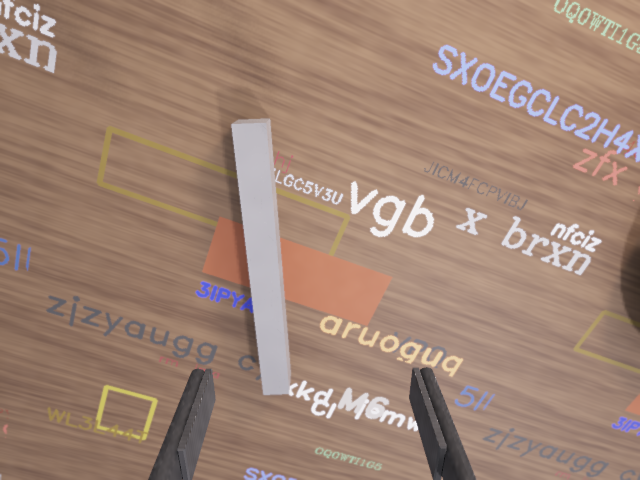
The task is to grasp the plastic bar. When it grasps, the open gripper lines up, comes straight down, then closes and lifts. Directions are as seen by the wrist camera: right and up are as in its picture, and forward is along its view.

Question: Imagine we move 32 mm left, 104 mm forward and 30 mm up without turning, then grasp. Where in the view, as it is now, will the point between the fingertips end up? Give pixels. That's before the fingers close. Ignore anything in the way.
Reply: [266, 278]

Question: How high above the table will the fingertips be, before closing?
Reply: 26 mm

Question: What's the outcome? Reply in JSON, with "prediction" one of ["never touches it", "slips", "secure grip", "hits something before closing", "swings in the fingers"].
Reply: {"prediction": "never touches it"}

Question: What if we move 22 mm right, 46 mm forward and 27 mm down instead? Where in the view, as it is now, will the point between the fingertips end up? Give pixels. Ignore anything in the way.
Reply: [359, 404]

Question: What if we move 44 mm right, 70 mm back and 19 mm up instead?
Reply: [517, 411]
